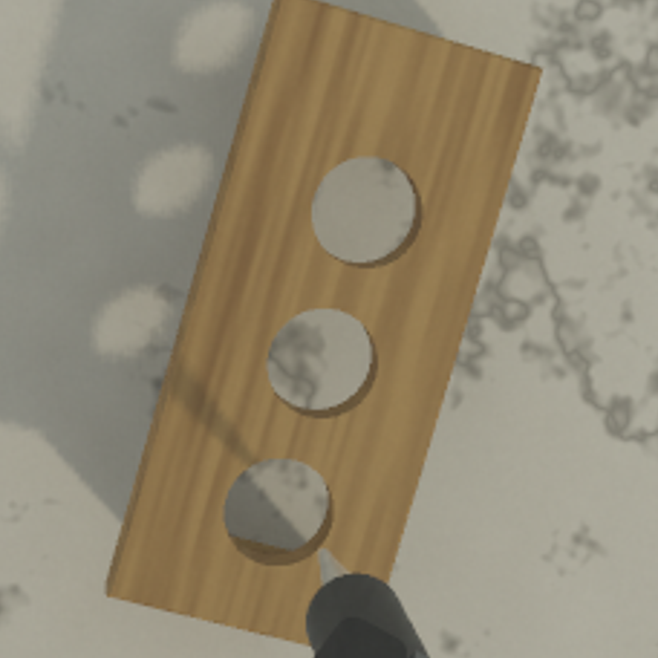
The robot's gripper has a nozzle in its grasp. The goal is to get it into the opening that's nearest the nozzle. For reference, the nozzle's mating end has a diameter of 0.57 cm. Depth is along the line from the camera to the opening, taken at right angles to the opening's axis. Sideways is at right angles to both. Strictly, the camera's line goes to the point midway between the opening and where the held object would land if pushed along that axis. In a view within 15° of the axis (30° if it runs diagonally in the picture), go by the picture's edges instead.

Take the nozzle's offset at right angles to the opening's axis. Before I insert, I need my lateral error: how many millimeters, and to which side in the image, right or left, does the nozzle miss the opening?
2.6 mm, right

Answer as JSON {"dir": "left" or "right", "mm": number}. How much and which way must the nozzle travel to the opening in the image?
{"dir": "left", "mm": 2.6}

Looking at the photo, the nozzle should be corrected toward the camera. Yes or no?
Yes

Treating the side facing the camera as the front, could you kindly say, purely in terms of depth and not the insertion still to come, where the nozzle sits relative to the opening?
Behind it
